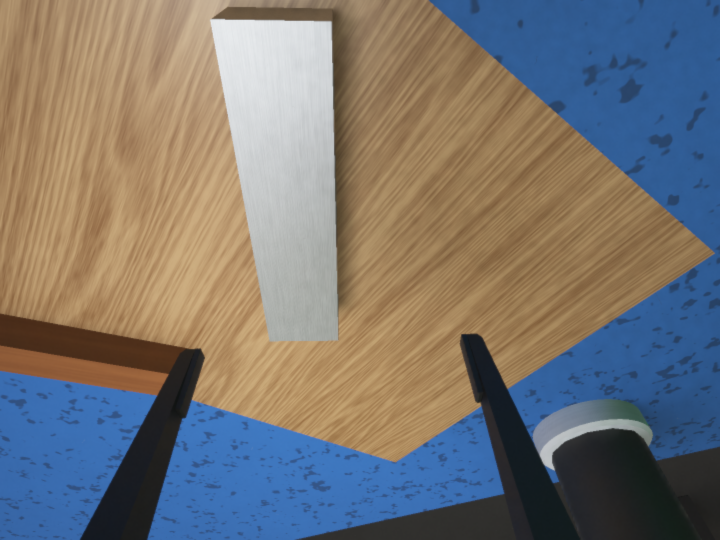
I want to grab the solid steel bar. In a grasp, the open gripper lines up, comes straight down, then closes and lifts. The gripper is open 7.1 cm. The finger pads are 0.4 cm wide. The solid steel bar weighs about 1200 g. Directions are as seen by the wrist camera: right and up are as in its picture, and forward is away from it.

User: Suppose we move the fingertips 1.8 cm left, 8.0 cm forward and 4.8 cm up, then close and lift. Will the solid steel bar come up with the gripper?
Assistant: Yes.
